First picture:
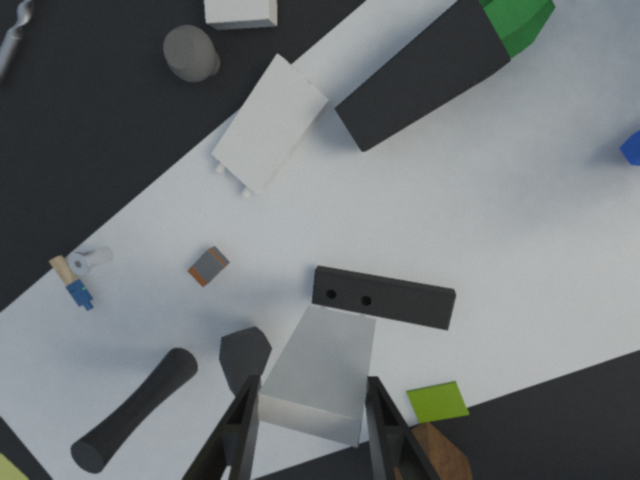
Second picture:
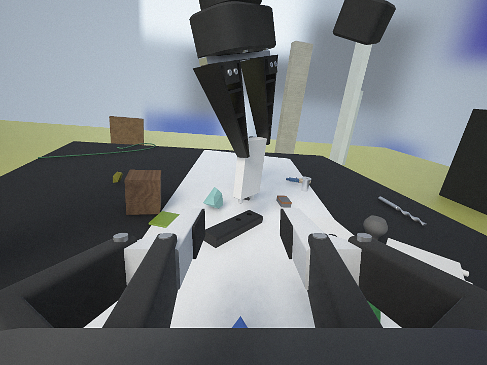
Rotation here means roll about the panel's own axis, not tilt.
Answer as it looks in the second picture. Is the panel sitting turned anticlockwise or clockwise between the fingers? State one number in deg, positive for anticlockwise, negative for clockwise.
-5

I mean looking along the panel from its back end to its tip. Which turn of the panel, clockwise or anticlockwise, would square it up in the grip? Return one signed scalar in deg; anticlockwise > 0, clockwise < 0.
5

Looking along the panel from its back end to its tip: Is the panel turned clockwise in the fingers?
Yes
